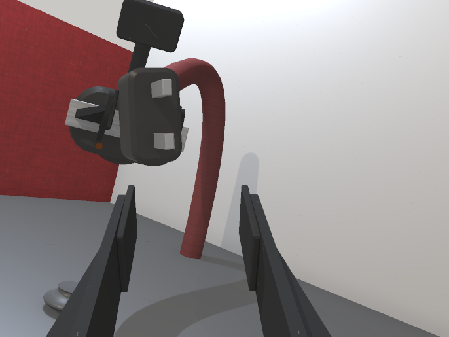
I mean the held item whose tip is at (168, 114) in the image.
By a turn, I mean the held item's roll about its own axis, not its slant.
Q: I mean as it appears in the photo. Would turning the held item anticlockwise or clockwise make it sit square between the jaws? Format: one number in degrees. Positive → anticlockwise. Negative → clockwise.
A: -16.4
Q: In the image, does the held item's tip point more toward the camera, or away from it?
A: Toward
